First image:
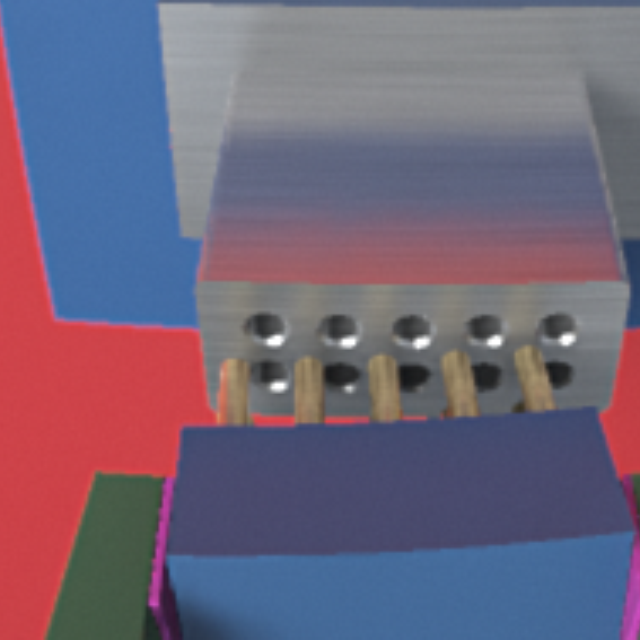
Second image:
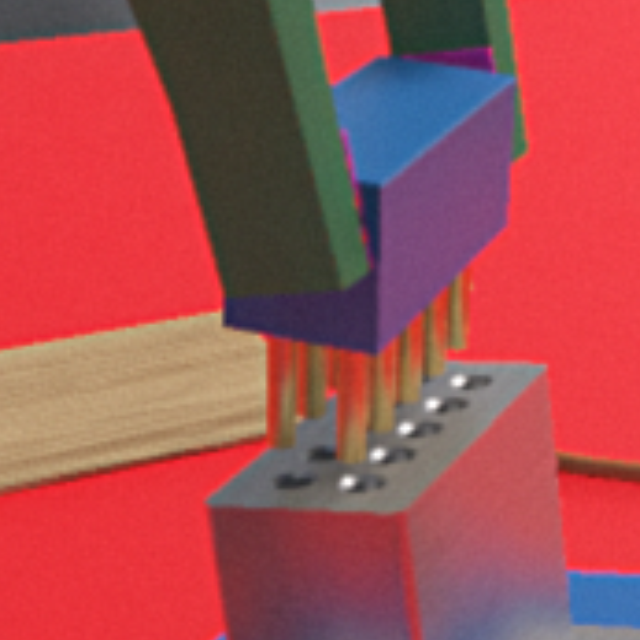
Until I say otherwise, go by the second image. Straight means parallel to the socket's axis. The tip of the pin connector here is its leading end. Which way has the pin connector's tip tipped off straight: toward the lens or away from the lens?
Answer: Away from the lens, by 7°.
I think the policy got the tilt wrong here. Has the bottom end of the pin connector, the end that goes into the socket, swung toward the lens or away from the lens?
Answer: away
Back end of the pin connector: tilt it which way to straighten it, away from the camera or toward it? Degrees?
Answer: Away from the camera, 7°
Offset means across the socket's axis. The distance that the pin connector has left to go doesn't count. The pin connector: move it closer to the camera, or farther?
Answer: Closer
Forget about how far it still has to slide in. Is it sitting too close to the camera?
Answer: No
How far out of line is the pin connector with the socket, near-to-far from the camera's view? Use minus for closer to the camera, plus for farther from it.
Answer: +4.1 mm
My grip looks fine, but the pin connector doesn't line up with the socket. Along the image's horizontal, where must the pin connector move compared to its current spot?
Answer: To the right of it.
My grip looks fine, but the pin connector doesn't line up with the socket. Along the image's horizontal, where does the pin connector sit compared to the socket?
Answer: To the left of it.
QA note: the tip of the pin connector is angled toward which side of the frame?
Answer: Left
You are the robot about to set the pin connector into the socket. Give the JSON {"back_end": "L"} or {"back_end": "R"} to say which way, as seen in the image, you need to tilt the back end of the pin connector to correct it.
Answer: {"back_end": "L"}
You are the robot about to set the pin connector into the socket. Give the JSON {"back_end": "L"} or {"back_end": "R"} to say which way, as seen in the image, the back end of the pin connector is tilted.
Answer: {"back_end": "R"}
